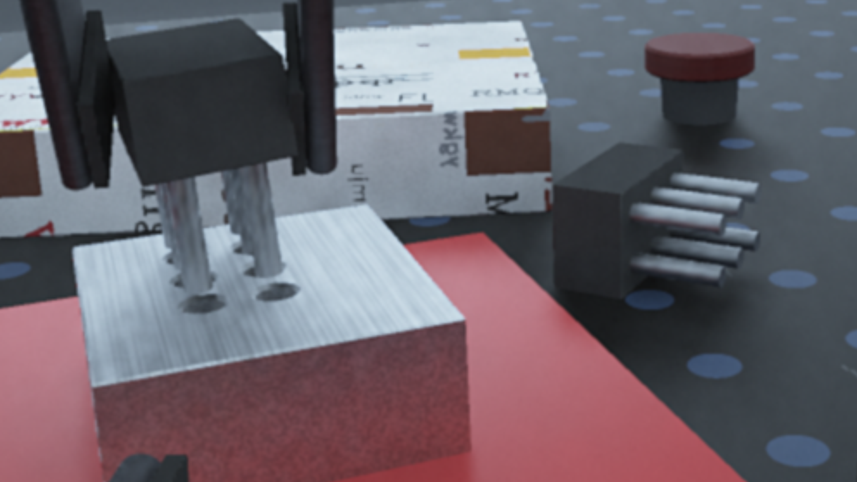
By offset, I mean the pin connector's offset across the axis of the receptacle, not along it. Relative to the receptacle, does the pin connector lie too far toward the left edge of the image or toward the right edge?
It lies too far toward the left edge.

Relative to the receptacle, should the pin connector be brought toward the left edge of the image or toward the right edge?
It should be brought toward the right edge.

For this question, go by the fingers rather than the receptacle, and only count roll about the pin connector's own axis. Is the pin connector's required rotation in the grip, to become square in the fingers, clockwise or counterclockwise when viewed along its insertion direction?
Clockwise

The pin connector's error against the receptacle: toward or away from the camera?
Away

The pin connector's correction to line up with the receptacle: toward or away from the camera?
Toward

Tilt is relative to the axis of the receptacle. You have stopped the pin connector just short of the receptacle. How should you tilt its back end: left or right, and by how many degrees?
Right, 4°
